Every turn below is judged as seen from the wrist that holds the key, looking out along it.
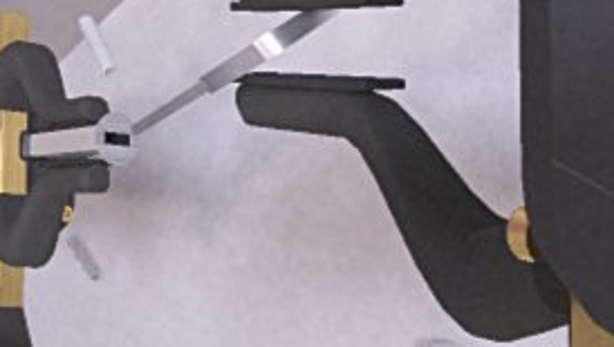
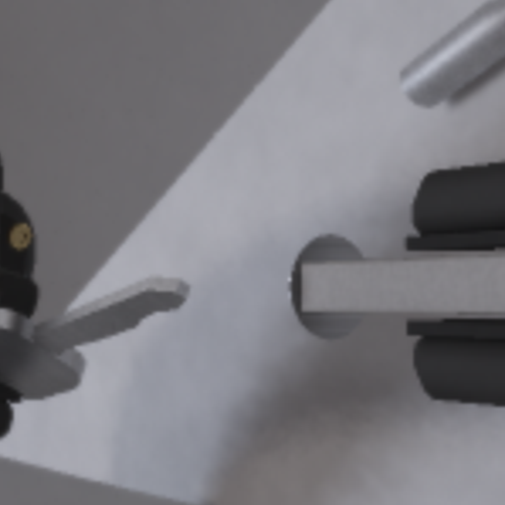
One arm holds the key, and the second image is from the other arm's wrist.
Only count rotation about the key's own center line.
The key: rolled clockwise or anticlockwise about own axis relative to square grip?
anticlockwise
